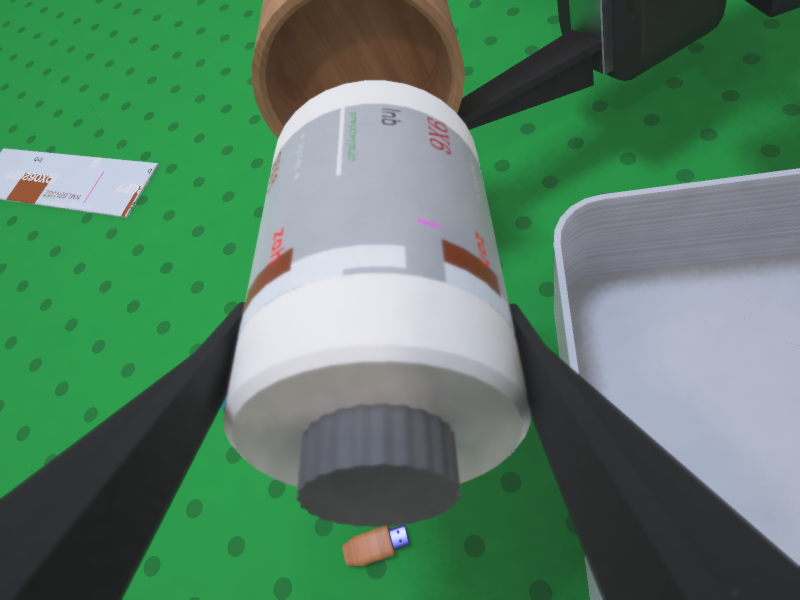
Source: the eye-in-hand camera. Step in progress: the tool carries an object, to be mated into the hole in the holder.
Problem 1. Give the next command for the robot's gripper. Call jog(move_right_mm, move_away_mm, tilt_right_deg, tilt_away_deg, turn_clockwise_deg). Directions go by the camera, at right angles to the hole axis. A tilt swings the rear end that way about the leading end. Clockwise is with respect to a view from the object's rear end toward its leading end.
jog(-4.0, 0.1, 2, 2, 0)
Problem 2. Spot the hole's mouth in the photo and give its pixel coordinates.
[359, 89]
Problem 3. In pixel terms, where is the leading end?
[376, 172]
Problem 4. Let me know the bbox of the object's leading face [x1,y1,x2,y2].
[281, 83, 470, 241]
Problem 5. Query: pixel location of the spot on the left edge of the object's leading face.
[282, 175]
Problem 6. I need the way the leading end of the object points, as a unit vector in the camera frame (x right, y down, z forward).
[-0.03, -0.76, 0.65]
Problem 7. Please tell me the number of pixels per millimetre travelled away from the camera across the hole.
2.5
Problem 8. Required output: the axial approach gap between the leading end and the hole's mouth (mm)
48.6 mm
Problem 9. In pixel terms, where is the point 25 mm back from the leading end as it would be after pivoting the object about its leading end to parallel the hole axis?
[380, 227]
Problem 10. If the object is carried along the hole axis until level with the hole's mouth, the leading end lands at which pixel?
[370, 88]
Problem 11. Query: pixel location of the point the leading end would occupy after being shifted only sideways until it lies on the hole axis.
[364, 173]
